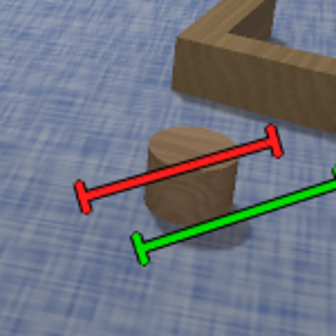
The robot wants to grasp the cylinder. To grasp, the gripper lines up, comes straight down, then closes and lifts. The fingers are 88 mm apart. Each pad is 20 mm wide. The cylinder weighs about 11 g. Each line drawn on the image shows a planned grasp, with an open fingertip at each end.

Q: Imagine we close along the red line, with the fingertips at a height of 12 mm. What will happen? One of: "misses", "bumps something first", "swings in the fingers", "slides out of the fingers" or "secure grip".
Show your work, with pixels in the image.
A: Open fingertips: (82, 197) and (274, 141)
Way in: clear.
The fingers overlap it by 11 mm from their tips.
Width at the pads: 31 mm
Once gripped, the pads press on it head-on.
Weight: about 11 g
Center of mass: (190, 175), 5 mm horizontally from the middle of where it's gripped
The pads can hold that.
Answer: secure grip
